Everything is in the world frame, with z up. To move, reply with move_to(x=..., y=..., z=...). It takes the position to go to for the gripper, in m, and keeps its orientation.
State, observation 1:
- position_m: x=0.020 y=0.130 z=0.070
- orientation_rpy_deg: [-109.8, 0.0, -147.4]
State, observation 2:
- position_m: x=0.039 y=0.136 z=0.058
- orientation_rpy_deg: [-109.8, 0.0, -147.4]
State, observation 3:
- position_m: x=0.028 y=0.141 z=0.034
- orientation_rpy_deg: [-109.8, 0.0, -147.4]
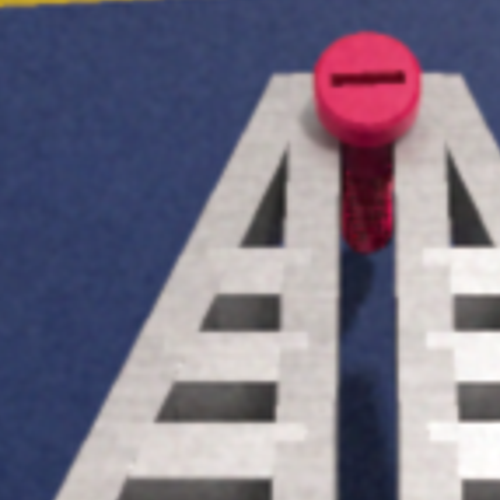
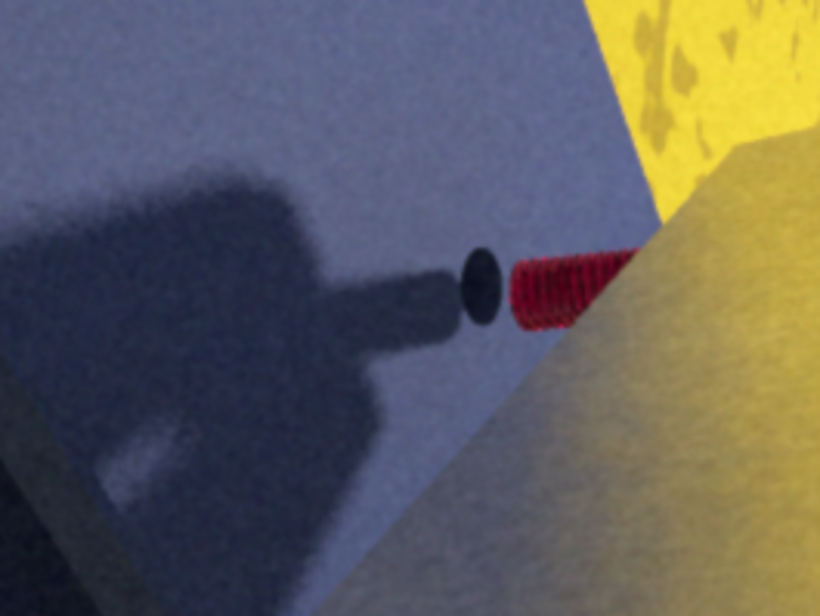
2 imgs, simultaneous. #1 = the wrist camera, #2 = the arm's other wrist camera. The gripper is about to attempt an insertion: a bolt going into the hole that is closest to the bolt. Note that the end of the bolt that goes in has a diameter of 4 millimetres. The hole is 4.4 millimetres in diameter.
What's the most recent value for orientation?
[-109.8, 0.0, -147.4]
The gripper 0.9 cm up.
move_to(x=0.028, y=0.141, z=0.043)
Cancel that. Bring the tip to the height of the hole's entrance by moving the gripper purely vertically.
move_to(x=0.028, y=0.141, z=0.031)
